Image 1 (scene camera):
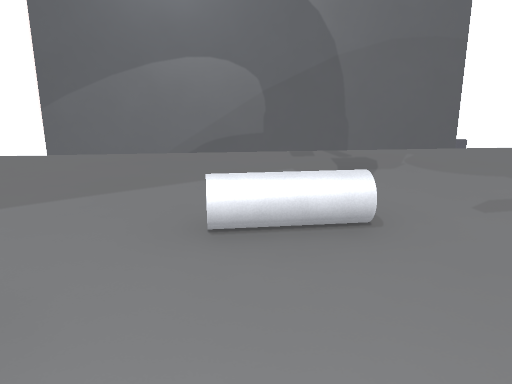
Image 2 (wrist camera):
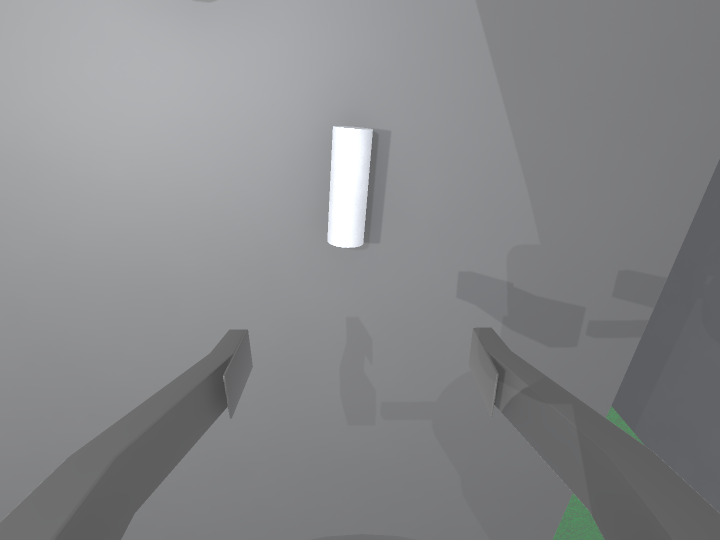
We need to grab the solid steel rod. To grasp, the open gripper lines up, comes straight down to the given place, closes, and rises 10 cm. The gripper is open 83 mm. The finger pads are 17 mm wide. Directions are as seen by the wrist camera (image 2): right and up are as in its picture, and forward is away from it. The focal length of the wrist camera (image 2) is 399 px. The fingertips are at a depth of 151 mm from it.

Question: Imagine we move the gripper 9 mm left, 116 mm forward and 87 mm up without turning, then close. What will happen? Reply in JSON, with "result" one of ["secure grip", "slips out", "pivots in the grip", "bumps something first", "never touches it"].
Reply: {"result": "secure grip"}

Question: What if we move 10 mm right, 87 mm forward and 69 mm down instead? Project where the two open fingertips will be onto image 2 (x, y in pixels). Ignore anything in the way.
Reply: [307, 436] and [446, 435]

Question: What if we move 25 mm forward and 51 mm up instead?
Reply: [265, 221] and [455, 219]
